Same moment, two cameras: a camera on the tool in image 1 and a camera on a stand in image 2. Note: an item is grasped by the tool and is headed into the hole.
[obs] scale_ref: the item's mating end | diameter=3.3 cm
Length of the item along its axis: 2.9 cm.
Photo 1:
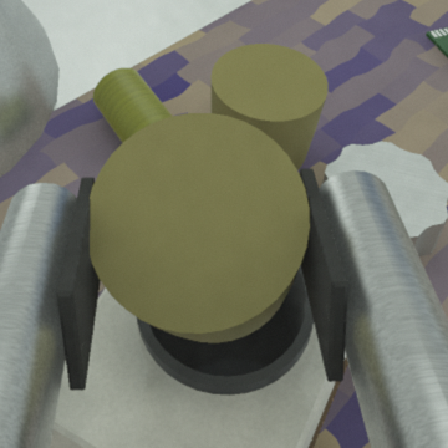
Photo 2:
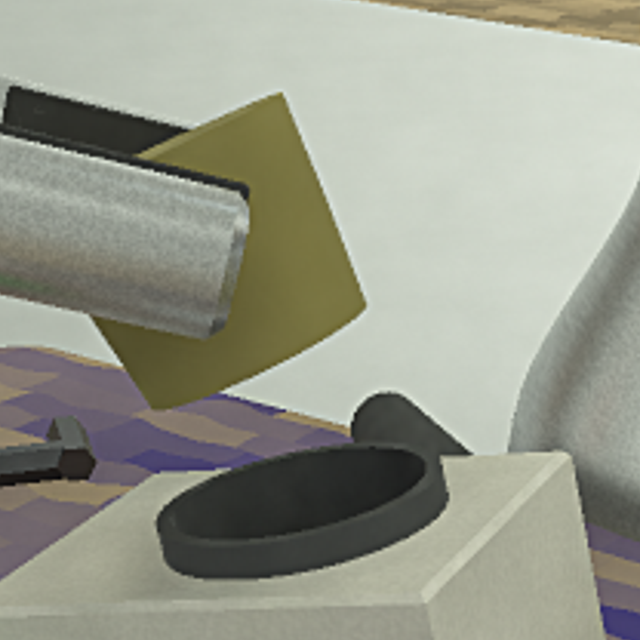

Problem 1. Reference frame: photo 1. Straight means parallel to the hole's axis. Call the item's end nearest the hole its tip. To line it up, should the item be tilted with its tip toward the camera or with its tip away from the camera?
Tilt it 14° with its tip toward the camera.
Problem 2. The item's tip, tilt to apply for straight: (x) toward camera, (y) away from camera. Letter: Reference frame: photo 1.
x
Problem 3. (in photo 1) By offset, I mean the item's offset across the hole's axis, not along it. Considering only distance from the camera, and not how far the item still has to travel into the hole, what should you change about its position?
Move it farther from the camera
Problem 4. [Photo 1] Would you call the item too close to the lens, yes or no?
Yes
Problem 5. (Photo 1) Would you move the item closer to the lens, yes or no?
No
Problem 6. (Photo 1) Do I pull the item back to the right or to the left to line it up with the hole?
right
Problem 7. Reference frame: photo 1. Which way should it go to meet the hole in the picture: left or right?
Right
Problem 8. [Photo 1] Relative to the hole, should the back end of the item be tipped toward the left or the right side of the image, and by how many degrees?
Toward the right side, 5 degrees
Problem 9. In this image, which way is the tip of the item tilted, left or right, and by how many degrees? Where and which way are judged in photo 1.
Right, 5 degrees
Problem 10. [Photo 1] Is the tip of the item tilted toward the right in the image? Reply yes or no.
yes
